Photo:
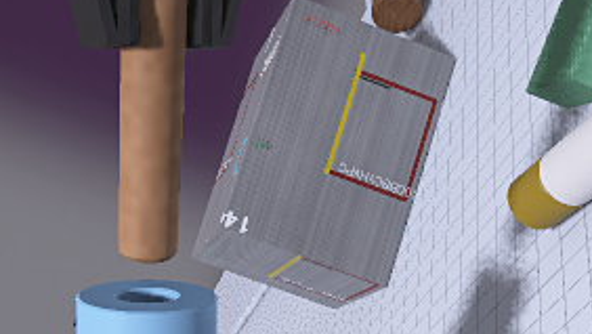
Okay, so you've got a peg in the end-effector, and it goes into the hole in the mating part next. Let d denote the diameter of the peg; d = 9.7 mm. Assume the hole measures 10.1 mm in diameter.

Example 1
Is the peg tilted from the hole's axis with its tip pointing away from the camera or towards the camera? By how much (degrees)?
away, 7°

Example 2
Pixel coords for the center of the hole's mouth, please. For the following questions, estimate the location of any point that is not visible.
(146, 294)

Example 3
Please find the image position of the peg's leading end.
(147, 256)

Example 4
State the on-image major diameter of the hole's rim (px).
60 px

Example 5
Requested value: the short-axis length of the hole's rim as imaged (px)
14 px

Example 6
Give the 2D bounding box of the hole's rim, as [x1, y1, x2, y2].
[116, 288, 177, 302]

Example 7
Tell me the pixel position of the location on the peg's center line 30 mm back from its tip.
(152, 63)

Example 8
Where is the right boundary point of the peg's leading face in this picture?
(171, 256)

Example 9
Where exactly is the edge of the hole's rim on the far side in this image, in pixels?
(146, 287)

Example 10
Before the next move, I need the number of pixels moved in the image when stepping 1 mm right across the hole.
6.0

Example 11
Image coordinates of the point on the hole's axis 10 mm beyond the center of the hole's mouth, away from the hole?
(146, 234)

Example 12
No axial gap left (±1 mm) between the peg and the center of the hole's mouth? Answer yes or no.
no

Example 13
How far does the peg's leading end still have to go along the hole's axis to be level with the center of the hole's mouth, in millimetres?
6.5 mm

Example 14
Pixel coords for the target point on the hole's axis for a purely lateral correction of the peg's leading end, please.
(146, 256)

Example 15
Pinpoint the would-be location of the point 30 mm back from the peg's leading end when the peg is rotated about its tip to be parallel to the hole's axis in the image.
(148, 62)

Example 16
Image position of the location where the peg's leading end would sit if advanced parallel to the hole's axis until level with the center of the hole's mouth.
(147, 294)
